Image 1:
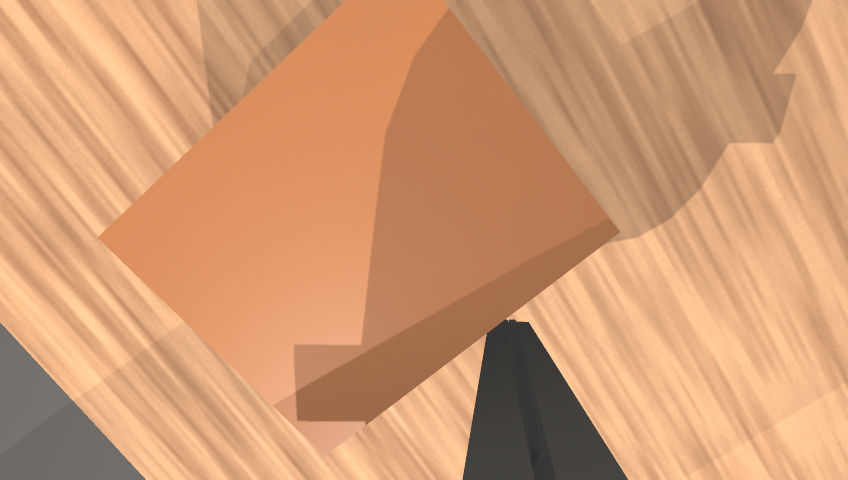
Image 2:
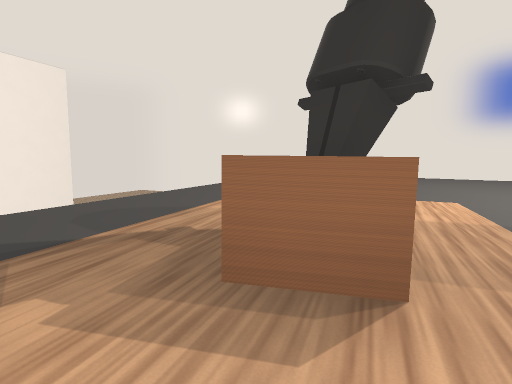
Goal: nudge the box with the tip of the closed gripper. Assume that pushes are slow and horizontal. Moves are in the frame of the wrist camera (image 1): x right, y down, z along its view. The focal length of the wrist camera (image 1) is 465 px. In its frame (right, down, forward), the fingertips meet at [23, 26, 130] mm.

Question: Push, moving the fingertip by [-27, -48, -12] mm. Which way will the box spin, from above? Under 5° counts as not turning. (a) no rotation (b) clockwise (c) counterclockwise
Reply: c

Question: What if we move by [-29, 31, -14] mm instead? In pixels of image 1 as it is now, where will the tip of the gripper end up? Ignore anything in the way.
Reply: [400, 469]
